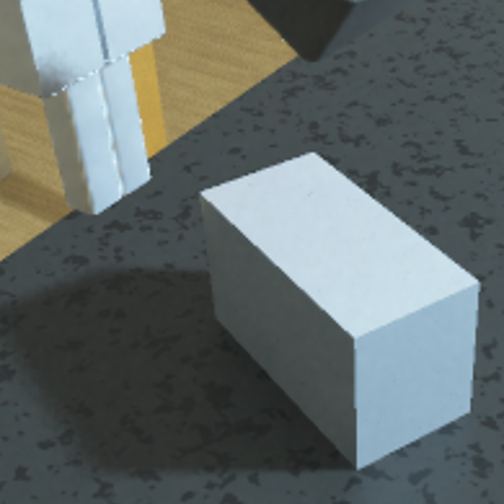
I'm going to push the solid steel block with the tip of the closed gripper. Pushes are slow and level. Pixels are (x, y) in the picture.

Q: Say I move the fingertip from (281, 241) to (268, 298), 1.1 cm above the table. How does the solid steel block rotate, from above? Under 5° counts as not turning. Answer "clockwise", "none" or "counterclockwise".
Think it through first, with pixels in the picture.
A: In the picture, it goes mostly down.
The center of mass is at (334, 301). Projected to the push's height, it's at (335, 343).
The push's line passes left of the center of mass.
Pushing down, left of the center of mass, turns it counterclockwise.
Answer: counterclockwise
